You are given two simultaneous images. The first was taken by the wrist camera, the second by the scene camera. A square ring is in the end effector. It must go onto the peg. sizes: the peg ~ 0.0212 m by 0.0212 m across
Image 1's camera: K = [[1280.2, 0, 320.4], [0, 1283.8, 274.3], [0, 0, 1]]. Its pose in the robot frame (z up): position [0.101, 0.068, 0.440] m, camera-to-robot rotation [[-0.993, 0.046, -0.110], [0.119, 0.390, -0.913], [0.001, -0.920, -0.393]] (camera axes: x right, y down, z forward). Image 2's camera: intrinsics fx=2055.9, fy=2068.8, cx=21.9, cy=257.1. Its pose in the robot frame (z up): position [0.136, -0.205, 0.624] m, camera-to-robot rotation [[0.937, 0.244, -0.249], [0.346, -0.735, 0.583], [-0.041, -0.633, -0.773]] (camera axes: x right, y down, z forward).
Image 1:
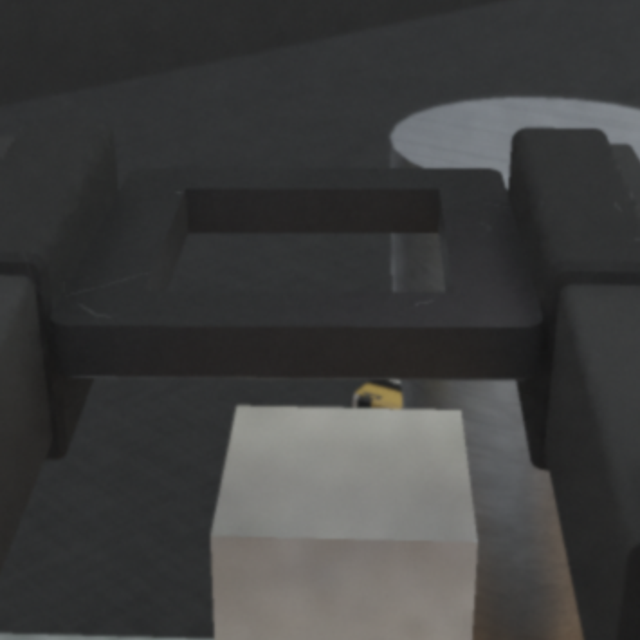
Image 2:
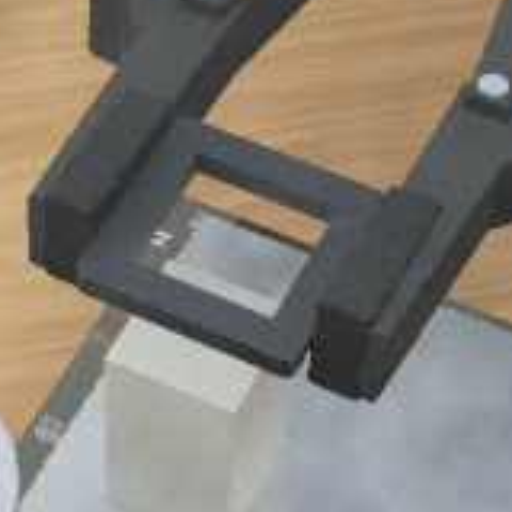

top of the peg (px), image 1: (346, 467)
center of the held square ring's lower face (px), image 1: (306, 283)
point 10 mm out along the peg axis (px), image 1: (347, 365)
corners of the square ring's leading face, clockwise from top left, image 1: (134, 210), (498, 210), (542, 383), (50, 379)
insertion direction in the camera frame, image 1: [0.00, 0.92, 0.39]
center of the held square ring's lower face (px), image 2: (232, 251)
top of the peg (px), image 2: (201, 333)
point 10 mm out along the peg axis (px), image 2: (202, 291)
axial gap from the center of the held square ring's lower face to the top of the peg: 18 mm
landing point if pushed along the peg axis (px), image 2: (227, 330)
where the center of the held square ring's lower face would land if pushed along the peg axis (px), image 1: (307, 480)
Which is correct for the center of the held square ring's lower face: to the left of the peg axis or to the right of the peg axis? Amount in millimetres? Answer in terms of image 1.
3 mm left
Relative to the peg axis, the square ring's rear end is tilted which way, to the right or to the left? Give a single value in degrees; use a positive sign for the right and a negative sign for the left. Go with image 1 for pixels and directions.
-1
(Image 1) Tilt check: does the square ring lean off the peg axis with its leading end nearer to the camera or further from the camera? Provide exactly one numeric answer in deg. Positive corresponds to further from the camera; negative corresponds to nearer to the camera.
0
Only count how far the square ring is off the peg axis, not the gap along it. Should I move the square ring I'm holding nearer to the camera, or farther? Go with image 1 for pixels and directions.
I should move it farther.
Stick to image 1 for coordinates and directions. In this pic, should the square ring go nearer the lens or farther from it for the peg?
Farther
